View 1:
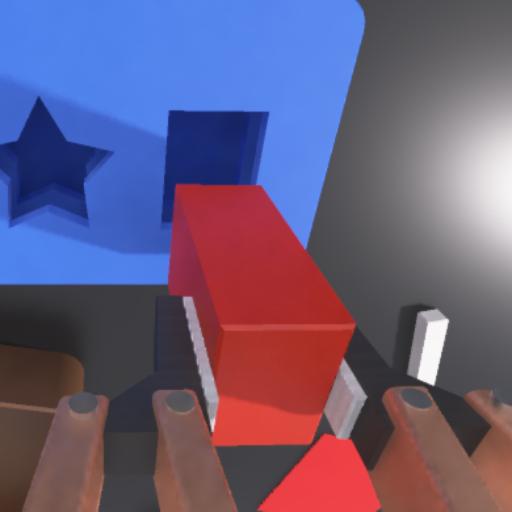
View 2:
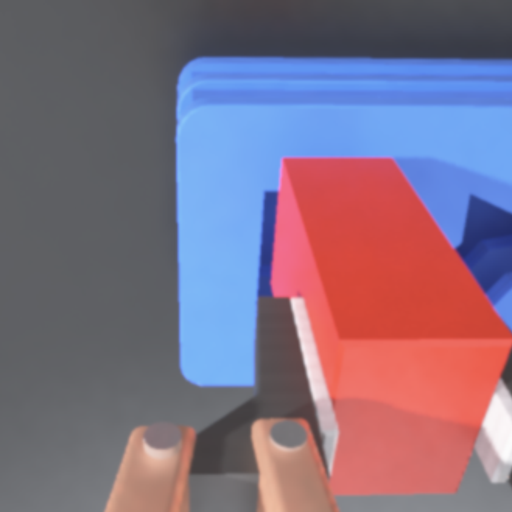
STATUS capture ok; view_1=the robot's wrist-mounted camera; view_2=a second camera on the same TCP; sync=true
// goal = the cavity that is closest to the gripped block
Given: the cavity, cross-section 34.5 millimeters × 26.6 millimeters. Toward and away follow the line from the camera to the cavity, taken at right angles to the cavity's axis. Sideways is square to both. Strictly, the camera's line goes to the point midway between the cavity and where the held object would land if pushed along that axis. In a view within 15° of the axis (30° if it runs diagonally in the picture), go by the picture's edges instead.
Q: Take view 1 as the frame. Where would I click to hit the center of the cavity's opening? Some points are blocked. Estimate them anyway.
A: [211, 175]
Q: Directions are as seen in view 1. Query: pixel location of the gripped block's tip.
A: [211, 235]
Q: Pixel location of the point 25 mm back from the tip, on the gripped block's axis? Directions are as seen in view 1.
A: [229, 283]
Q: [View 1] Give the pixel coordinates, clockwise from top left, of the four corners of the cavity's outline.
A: [168, 110], [269, 111], [247, 230], [160, 230]
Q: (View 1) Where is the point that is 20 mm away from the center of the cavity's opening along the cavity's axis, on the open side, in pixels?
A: [225, 203]
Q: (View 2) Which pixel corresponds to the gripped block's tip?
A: [327, 222]
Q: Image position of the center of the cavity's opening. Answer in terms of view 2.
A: [313, 255]
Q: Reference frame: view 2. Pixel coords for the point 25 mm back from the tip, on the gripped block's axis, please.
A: [351, 285]
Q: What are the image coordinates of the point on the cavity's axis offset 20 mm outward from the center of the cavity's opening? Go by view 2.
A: [328, 302]
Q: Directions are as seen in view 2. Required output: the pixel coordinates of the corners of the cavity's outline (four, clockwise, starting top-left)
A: [263, 190], [379, 190], [356, 312], [255, 313]
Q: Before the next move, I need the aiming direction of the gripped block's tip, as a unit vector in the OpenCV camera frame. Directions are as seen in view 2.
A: [-0.04, -0.59, 0.80]
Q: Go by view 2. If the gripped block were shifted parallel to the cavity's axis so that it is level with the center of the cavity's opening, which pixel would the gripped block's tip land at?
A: [320, 203]
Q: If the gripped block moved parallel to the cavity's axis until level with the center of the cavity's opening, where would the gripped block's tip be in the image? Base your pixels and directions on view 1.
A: [205, 221]
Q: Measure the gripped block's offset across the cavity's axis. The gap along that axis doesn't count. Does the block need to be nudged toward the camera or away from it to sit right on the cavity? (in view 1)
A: Toward it
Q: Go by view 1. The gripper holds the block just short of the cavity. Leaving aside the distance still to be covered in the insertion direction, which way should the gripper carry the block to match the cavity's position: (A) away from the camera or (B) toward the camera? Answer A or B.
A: B
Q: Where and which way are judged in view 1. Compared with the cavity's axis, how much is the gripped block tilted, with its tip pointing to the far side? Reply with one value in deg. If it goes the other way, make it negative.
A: -0.5
